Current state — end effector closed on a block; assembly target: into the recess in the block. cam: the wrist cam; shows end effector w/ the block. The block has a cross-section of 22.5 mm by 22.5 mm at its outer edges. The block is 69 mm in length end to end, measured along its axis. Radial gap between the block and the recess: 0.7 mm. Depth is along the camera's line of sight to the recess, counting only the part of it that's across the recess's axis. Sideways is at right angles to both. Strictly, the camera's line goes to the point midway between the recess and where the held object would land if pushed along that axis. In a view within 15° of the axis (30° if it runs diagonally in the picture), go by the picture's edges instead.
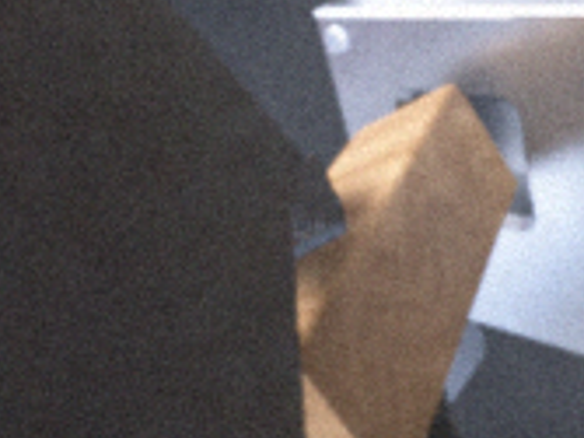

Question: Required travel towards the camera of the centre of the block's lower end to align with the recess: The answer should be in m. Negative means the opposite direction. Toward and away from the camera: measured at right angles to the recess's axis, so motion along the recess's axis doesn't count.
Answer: -0.002

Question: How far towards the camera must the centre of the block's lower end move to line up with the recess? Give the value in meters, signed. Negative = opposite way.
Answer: -0.002

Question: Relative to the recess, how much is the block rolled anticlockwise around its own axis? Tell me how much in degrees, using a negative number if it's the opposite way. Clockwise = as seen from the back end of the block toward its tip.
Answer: 21.4

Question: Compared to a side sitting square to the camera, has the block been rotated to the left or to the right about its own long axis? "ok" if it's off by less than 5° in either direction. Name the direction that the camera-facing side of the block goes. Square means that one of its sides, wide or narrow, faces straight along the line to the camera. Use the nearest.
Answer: right

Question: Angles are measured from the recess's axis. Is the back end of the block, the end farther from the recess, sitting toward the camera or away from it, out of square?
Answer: Toward the camera

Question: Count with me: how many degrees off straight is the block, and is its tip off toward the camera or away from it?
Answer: 17.5 degrees, away from the camera.

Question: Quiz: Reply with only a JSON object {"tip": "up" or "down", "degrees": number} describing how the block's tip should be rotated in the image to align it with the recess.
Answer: {"tip": "down", "degrees": 12.3}

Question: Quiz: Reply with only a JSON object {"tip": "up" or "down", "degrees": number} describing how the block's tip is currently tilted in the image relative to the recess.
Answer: {"tip": "up", "degrees": 12.3}

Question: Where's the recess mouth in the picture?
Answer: [463, 160]

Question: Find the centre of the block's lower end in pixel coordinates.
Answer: [435, 159]

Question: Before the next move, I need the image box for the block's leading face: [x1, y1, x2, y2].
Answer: [353, 80, 521, 228]

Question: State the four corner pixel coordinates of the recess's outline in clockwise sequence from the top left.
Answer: [400, 97], [508, 107], [528, 225], [426, 204]

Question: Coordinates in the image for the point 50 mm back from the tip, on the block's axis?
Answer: [335, 341]

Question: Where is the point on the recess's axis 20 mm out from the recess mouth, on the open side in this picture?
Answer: [397, 214]

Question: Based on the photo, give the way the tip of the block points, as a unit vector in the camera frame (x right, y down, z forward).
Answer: [0.37, -0.53, 0.76]

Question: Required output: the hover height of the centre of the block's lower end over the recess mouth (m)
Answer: 0.007 m

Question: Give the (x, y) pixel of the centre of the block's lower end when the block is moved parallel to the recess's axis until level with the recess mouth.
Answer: [459, 140]

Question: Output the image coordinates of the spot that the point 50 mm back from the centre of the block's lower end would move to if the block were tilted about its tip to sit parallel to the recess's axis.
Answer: [232, 322]

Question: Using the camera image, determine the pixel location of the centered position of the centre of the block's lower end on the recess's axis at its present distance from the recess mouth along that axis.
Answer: [440, 179]
